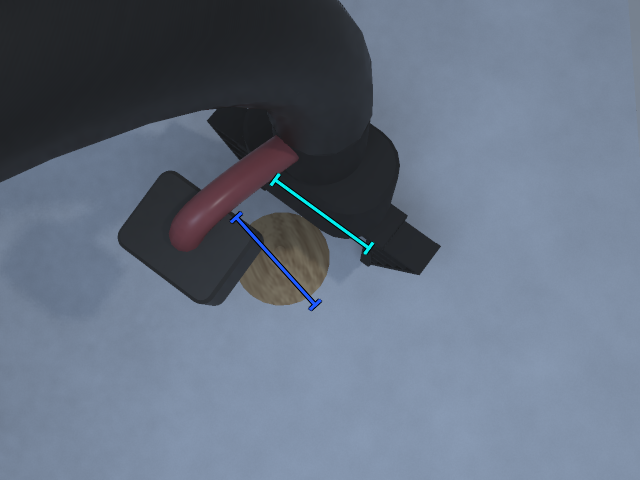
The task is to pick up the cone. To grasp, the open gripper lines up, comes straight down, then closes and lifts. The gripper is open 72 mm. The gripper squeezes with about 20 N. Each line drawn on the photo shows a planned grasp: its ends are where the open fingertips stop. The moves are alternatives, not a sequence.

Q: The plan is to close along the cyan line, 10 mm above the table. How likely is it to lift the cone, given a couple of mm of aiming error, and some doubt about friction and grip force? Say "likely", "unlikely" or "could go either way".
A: unlikely

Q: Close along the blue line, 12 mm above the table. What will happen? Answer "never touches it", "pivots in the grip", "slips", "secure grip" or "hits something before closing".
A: slips
